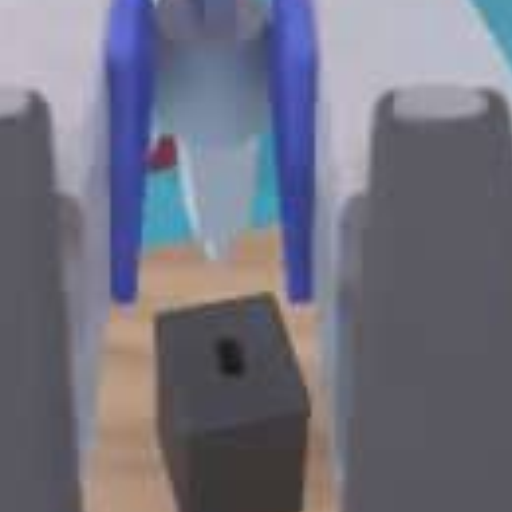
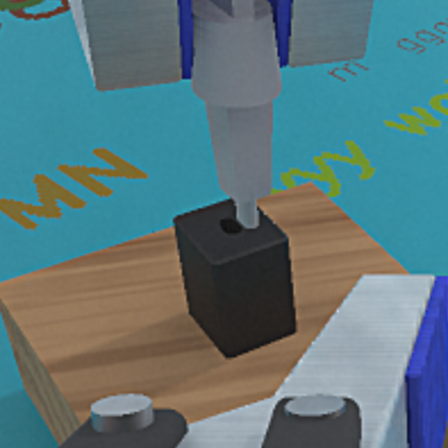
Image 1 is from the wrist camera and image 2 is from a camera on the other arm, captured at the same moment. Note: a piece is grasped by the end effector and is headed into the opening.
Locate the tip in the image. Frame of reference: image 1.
(217, 251)
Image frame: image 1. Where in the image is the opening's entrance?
(231, 357)
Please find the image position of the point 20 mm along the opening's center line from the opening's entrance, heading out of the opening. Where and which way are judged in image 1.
(236, 202)
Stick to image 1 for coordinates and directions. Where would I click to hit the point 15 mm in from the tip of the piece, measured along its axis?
(214, 133)
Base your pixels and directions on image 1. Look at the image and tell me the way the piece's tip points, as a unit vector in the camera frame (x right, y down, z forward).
[0.02, 0.74, 0.67]
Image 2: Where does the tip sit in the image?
(247, 221)
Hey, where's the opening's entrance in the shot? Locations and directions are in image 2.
(230, 226)
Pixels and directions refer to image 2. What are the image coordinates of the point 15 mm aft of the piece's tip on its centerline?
(239, 116)
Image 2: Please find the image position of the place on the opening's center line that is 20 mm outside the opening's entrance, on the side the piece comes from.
(212, 92)
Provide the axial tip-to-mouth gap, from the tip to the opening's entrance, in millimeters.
5.3
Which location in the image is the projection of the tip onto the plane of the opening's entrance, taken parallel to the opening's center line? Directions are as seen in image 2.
(251, 255)
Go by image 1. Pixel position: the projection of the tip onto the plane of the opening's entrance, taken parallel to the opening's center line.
(216, 290)
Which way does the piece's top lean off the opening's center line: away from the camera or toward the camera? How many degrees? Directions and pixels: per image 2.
1° away
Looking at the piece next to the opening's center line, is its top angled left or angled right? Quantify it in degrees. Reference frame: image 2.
2° right
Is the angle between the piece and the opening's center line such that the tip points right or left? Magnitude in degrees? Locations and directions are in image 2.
2° left
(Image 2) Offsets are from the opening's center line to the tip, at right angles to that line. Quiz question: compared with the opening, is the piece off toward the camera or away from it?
Toward it
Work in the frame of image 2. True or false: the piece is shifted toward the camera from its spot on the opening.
True
